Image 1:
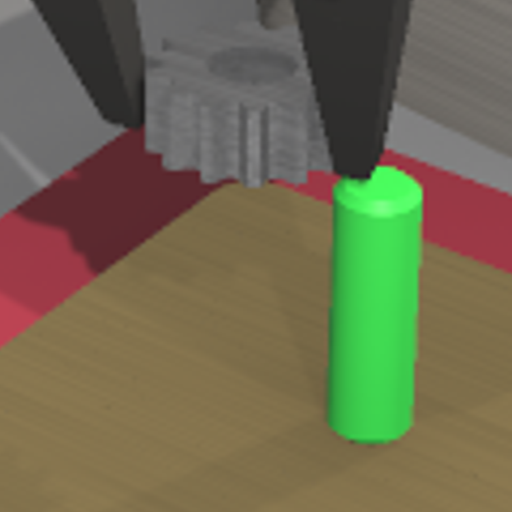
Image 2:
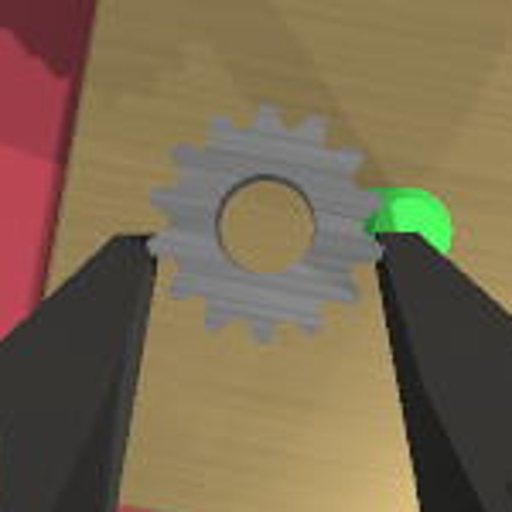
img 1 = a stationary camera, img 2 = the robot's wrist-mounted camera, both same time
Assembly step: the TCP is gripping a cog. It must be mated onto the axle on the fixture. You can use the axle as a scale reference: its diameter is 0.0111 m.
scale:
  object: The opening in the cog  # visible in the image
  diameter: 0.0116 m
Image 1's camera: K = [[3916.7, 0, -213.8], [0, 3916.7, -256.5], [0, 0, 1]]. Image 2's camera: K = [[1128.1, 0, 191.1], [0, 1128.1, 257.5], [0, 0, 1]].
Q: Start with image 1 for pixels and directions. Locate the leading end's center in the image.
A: [250, 140]
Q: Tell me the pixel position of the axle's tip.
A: [378, 183]
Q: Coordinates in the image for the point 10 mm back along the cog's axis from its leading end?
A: [252, 68]
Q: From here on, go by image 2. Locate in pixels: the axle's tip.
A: [408, 232]
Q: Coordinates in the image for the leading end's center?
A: [266, 227]
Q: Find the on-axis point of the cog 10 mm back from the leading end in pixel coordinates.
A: [265, 224]
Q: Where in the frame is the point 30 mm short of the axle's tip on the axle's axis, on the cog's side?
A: [453, 245]
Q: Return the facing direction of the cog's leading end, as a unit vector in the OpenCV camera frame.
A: [0.09, 0.01, 1.00]
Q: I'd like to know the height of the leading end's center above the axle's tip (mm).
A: 1 mm
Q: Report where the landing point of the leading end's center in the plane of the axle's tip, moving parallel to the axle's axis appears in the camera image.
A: [266, 227]
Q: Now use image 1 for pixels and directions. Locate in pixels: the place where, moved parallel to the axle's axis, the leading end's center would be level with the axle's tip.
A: [250, 148]
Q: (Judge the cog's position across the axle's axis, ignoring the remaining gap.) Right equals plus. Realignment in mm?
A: 16 mm
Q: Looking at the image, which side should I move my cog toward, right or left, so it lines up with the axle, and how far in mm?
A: Right, 16 mm
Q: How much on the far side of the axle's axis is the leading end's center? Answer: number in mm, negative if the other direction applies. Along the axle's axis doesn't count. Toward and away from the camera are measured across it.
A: 7
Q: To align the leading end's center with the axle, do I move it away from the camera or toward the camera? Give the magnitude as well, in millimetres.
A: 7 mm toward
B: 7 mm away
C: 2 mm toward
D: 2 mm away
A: A
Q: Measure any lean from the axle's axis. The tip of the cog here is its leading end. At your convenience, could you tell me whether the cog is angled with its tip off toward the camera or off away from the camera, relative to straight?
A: Toward
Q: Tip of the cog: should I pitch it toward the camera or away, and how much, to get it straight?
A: Away, 5°
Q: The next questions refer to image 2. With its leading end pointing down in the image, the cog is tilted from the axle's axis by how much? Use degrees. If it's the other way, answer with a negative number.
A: 4
